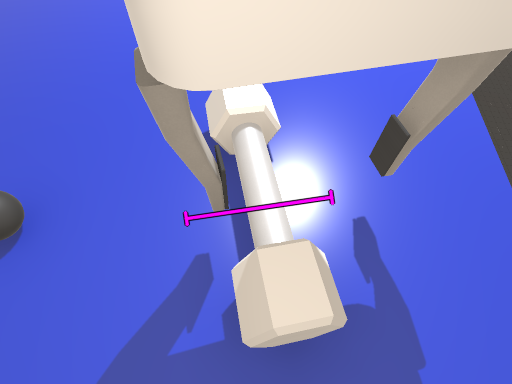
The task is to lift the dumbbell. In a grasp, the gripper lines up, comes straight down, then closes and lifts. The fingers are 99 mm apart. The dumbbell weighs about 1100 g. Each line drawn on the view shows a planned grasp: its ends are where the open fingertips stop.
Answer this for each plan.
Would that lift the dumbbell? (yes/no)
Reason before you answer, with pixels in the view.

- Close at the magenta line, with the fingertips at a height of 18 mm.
Open fingertips: (186, 218) and (331, 197)
Way in: clear.
The fingers overlap it by 18 mm from their tips.
Width at the pads: 23 mm
Once gripped, the pads press on it head-on.
Weight: about 1100 g
Center of mass: (260, 187), 12 mm horizontally from the middle of where it's gripped
The pads can hold that.
Answer: yes
